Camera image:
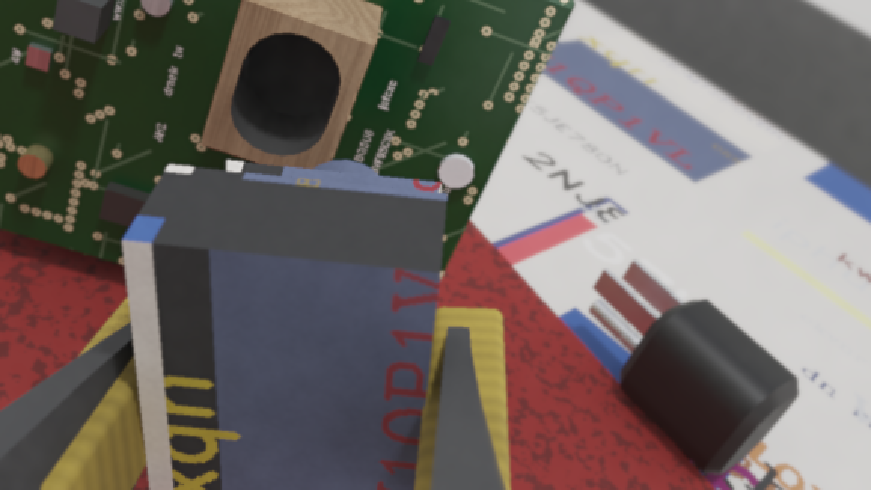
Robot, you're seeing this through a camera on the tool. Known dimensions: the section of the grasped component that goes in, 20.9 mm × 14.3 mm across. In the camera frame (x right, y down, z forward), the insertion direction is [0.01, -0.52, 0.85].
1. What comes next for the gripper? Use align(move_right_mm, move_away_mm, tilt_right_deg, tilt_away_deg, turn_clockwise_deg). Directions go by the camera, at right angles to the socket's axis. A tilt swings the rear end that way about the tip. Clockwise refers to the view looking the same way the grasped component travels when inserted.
align(-13.6, -12.7, 3, 0, 16)

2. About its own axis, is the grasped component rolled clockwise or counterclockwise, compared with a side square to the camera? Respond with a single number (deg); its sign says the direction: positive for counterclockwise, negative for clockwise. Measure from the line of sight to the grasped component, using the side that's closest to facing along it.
10

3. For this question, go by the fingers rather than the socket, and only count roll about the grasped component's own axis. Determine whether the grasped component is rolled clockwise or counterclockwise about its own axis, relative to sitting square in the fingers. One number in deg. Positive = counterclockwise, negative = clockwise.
-5

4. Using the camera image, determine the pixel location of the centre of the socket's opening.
(285, 96)

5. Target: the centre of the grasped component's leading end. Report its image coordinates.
(344, 214)

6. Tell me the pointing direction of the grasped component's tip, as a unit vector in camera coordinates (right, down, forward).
[0.05, -0.51, 0.86]

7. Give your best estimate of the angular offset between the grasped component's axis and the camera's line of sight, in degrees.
34 degrees

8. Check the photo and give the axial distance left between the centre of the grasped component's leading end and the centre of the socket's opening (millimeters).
9.5 mm

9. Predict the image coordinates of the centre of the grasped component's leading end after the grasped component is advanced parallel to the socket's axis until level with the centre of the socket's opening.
(350, 182)

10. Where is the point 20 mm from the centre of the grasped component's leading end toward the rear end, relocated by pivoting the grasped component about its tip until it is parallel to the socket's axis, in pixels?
(331, 294)
